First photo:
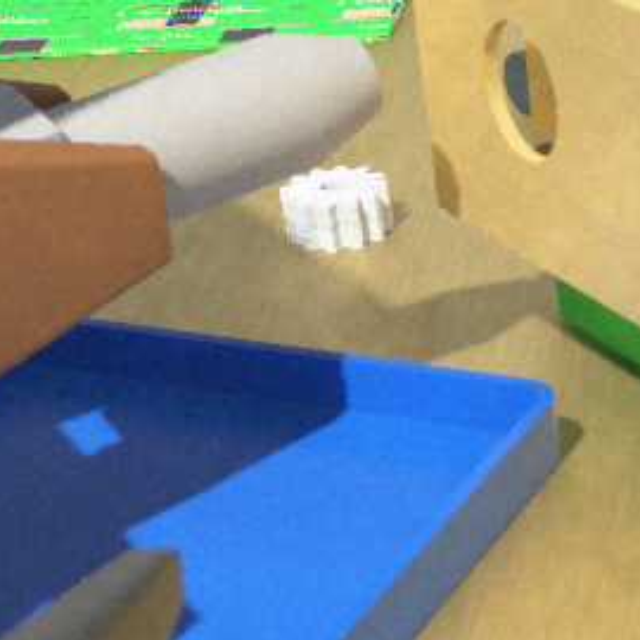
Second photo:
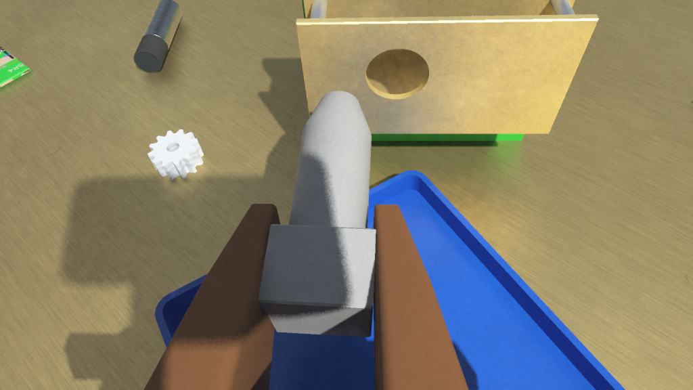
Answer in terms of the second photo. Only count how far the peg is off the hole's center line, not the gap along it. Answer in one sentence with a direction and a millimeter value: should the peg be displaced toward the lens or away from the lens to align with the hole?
It should be displaced 1.9 mm away from the lens.
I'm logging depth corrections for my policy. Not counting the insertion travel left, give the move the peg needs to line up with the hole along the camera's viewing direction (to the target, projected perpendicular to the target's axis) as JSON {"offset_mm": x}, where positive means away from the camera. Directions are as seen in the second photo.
{"offset_mm": 1.9}
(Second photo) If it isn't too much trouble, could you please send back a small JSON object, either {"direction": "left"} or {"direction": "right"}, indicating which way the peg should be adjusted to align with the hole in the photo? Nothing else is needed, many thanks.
{"direction": "right"}
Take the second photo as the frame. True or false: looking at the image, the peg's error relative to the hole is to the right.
False
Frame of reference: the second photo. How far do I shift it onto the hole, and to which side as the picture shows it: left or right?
18.7 mm to the right
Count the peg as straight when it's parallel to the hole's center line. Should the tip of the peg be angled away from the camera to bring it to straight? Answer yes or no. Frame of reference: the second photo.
yes
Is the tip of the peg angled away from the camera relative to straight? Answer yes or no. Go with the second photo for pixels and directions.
no
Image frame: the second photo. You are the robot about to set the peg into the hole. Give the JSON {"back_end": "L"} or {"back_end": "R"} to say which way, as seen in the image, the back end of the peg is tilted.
{"back_end": "L"}
